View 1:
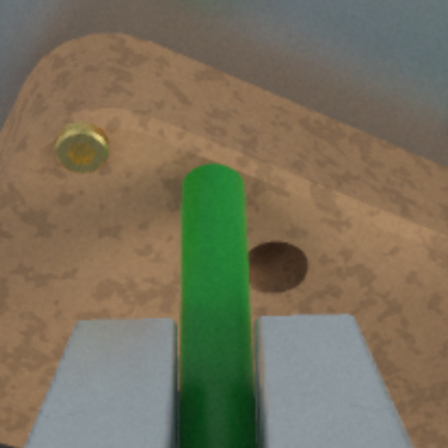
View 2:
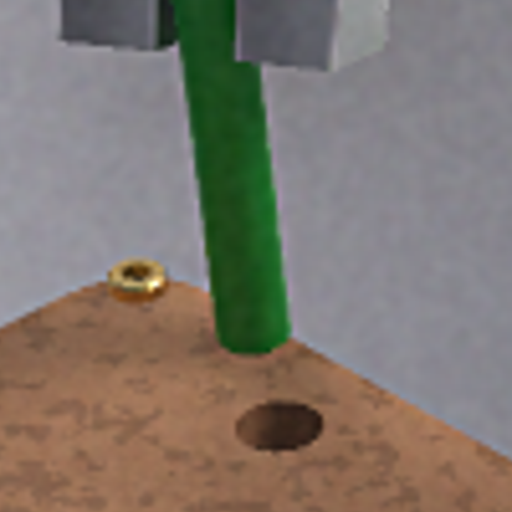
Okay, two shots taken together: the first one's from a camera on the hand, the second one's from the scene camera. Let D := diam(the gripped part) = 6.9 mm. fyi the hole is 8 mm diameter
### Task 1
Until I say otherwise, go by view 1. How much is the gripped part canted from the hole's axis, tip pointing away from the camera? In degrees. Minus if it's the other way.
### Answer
-3
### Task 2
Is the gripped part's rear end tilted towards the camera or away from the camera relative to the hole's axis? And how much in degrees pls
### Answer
3 deg away
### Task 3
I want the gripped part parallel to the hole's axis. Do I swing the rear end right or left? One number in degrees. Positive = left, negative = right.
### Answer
-2
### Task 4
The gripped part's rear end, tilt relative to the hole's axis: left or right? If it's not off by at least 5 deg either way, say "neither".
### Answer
neither
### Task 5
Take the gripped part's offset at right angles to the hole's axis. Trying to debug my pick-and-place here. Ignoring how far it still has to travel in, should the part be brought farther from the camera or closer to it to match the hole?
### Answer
Farther
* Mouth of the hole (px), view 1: x=274, y=268
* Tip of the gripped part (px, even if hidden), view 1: x=213, y=185
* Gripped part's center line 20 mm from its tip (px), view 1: x=215, y=313
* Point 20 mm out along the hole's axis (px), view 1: x=288, y=390
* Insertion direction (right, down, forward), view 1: [-0.07, -0.62, 0.78]
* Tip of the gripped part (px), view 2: x=254, y=338
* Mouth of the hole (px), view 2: x=279, y=426
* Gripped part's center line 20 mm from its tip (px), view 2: x=231, y=154
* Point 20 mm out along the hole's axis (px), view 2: x=266, y=234
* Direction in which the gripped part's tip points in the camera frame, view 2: [0.05, 0.81, 0.58]
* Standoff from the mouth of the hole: 0.3 mm
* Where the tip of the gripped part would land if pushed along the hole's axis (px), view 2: x=254, y=341
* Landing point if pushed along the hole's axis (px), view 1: x=212, y=183
